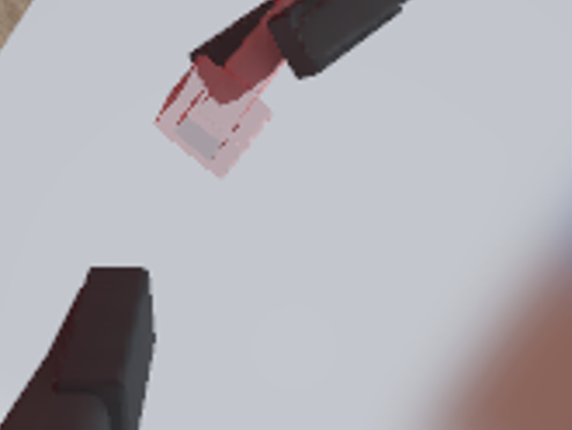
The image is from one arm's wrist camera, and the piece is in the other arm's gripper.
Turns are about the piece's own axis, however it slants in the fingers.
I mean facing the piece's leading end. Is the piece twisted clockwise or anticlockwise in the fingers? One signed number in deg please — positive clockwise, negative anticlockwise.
-20
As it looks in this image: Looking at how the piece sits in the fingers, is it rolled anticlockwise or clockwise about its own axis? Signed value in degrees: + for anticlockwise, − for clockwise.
20
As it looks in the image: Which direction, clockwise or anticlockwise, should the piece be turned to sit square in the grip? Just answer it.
clockwise
